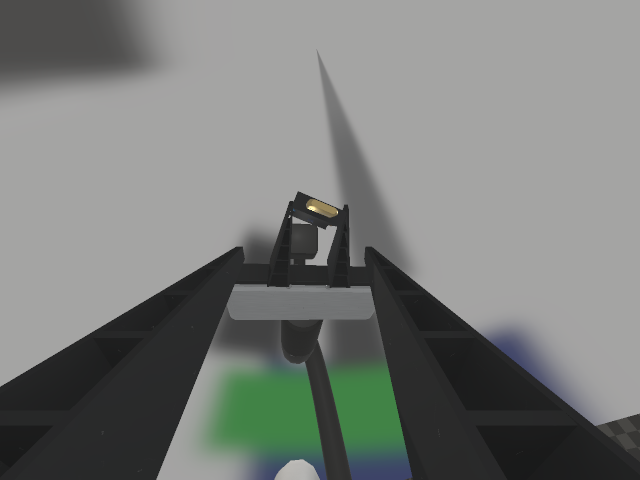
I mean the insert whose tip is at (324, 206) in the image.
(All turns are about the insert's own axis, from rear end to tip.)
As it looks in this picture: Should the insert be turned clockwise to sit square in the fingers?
no
